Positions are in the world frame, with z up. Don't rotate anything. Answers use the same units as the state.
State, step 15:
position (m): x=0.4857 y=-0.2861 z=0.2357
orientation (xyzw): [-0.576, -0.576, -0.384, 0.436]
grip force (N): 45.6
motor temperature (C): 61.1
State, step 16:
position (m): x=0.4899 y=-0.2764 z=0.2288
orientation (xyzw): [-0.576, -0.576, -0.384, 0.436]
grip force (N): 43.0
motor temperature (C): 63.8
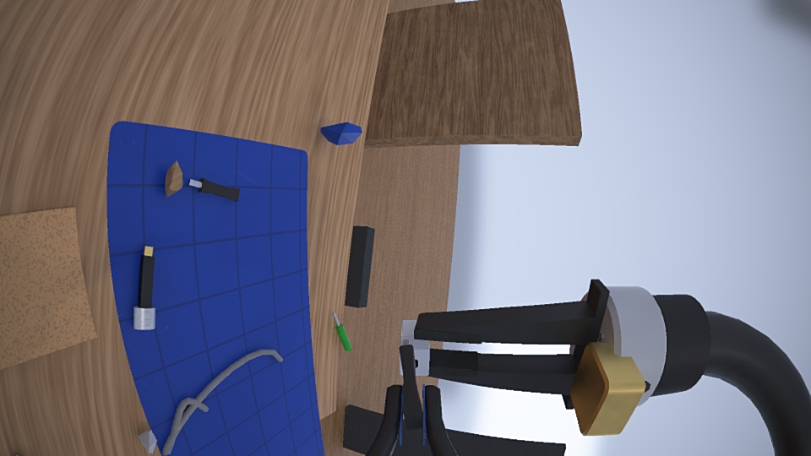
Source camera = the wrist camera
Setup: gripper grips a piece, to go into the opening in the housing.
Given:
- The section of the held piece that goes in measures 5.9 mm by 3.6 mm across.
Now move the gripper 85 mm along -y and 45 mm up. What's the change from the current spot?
x=0.0000 y=-0.0850 z=0.0450
